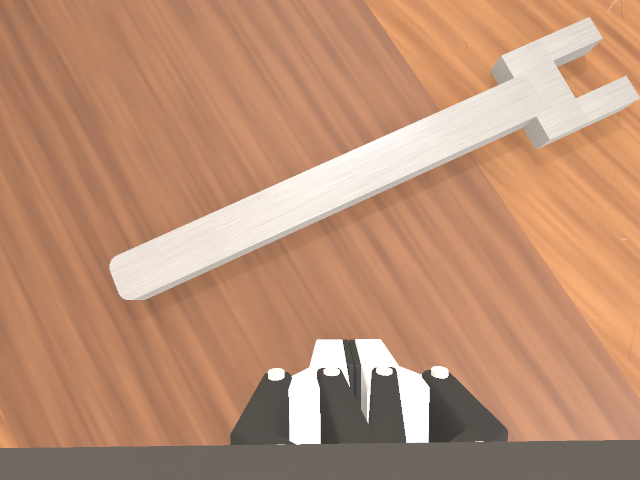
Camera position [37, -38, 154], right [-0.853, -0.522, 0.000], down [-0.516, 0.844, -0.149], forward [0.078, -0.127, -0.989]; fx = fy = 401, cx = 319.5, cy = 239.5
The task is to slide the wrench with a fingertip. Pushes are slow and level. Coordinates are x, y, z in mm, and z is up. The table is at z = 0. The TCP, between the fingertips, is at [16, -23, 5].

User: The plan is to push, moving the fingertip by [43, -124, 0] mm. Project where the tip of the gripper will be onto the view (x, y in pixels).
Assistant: [414, 39]

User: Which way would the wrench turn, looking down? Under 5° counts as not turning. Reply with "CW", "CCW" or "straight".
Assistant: CW

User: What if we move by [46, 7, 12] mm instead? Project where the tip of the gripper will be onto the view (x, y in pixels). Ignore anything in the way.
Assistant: [221, 316]

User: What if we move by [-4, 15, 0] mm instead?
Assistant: [336, 411]
